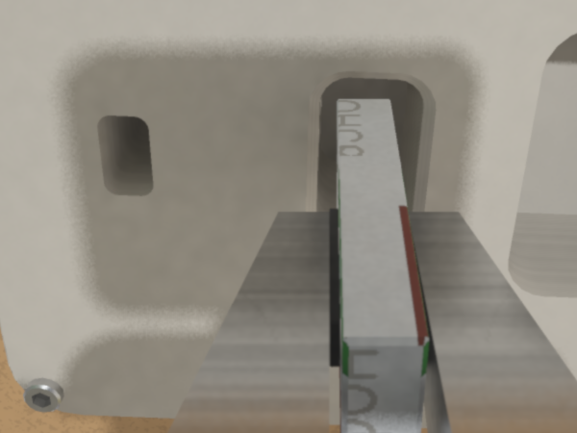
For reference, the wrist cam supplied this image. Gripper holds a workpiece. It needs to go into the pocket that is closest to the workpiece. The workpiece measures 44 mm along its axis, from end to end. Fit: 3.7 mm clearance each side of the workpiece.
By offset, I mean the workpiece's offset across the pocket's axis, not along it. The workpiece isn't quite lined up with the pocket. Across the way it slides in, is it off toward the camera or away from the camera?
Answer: toward

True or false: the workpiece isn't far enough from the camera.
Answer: True

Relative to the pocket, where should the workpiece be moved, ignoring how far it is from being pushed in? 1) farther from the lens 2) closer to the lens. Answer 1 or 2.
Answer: 1

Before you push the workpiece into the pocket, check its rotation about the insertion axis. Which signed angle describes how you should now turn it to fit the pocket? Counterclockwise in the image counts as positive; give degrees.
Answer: -2°

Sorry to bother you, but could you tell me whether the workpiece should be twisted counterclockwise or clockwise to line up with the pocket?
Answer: Clockwise

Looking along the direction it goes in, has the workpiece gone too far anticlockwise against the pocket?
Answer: Yes

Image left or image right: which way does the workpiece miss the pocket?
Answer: Image left

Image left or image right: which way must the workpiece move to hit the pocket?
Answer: Image right

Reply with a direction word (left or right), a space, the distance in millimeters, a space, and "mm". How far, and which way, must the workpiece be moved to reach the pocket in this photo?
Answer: right 0.7 mm
